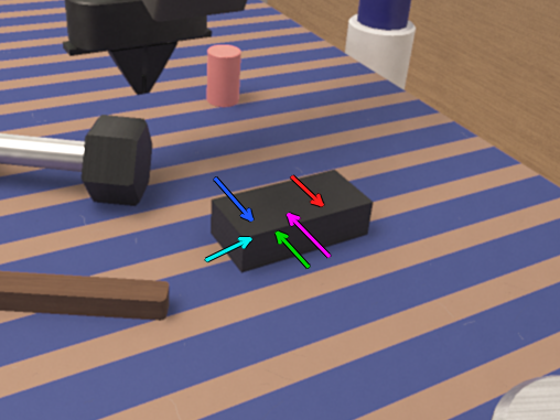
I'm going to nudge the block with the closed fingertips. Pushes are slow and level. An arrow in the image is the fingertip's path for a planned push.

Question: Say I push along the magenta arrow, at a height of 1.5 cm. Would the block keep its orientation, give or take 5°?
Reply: Yes.
